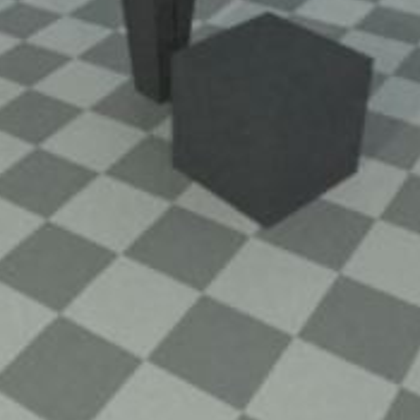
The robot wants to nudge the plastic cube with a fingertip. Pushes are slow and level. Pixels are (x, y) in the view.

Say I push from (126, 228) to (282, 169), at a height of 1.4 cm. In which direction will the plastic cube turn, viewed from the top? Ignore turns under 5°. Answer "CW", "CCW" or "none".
CCW
